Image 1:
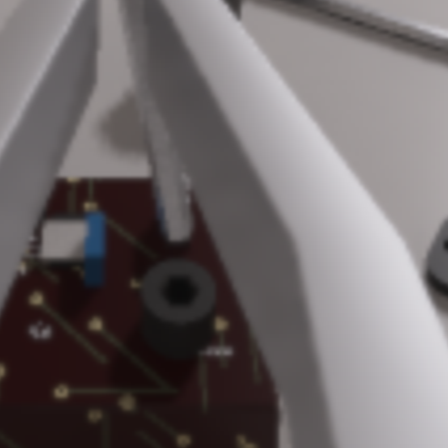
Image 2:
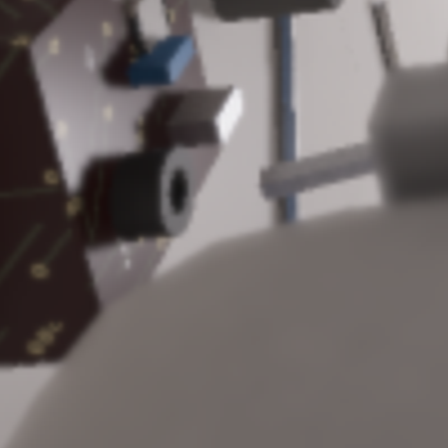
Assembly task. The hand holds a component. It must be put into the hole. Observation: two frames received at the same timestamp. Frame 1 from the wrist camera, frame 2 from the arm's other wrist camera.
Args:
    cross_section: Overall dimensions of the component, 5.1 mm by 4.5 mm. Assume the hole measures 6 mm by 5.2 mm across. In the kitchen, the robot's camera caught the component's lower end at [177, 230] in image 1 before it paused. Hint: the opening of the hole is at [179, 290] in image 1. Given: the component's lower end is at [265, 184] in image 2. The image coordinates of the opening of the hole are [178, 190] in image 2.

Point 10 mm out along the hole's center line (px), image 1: [179, 239]
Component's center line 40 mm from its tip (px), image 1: [137, 14]
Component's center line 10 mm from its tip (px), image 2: [331, 167]
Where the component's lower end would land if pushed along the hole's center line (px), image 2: [174, 194]
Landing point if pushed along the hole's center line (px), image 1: [176, 296]
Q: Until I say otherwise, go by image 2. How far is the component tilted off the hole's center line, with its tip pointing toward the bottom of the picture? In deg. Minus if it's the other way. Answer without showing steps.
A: 8
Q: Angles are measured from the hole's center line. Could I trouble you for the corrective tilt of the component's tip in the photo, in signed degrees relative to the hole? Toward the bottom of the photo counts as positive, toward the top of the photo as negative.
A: -8°
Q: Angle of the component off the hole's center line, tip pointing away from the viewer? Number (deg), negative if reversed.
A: 5
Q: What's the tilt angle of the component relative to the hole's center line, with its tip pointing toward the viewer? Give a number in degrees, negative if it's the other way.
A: -5
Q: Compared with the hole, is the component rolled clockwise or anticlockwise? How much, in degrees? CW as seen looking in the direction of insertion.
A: Unclear from this view: somewhere between 25° clockwise and 11° anticlockwise. A closer look or another angle would help.
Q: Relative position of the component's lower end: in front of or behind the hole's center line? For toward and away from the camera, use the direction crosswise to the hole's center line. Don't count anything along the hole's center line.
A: In front
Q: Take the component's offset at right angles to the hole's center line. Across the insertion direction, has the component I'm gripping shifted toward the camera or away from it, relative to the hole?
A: It has shifted toward the camera.
